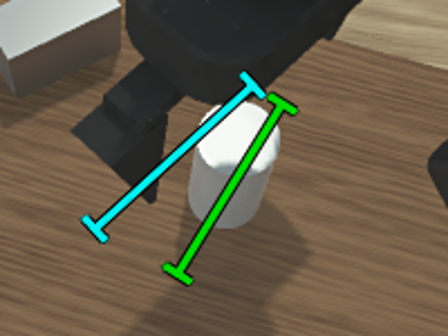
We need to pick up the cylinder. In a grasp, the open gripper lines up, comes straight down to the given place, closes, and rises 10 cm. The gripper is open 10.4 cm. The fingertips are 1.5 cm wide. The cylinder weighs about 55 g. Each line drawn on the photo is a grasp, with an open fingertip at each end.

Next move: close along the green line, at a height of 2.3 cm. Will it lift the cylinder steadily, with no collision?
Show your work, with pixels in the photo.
Open fingertips: (177, 273) and (282, 103)
Way in: clear.
The fingers overlap it by 3.4 cm from their tips.
Width at the pads: 3.6 cm
Once gripped, the pads press on it head-on.
Weight: about 55 g
Center of mass: (231, 168), 0.4 cm horizontally from the middle of where it's gripped
The pads can hold that.
Answer: Yes.
